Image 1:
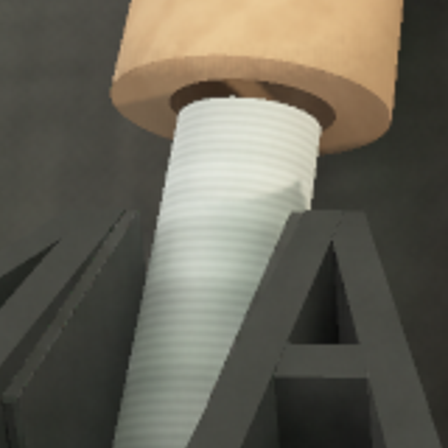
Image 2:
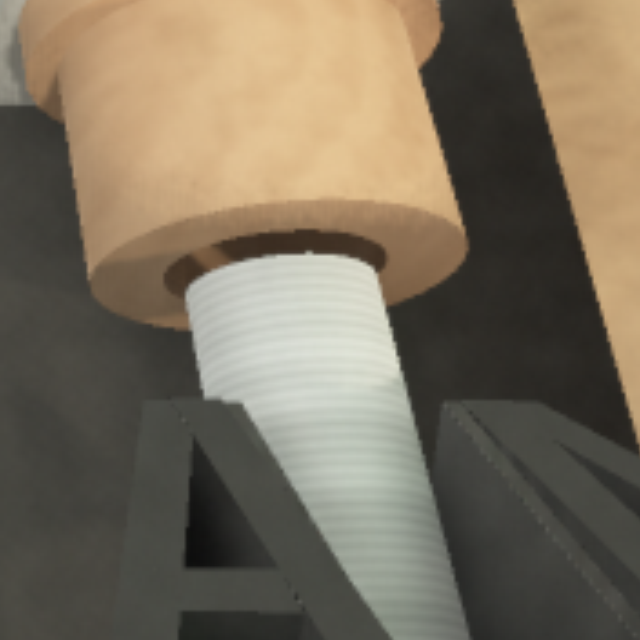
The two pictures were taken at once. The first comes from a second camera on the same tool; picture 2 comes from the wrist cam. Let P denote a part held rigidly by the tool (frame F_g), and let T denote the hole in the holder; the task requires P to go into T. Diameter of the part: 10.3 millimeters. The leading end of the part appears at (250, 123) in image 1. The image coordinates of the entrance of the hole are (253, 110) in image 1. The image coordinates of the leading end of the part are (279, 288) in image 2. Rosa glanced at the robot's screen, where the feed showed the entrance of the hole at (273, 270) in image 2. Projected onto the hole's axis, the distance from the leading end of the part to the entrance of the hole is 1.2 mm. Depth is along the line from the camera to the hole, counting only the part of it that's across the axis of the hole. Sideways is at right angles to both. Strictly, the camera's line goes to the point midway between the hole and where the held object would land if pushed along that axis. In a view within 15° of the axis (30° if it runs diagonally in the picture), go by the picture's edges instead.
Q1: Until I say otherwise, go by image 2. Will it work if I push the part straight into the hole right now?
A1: Yes. It's lined up and straight, so guide it straight in.
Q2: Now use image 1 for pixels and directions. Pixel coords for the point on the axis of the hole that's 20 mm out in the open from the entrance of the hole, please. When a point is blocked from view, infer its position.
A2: (206, 399)
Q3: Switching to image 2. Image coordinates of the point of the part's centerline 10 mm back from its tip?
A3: (319, 466)
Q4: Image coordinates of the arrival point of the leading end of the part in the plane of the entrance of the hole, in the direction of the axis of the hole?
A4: (275, 268)
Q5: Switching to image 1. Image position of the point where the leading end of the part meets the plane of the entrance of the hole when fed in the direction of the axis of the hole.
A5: (252, 109)
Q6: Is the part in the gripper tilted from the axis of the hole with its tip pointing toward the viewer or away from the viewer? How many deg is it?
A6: 0°
